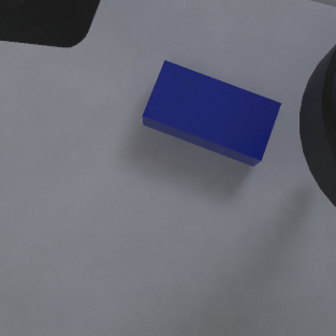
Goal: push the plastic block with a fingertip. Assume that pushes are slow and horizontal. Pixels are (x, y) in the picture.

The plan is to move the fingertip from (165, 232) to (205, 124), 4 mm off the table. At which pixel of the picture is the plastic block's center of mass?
(210, 114)

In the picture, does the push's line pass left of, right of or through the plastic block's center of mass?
Through it

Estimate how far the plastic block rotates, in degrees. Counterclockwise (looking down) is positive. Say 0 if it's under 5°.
0
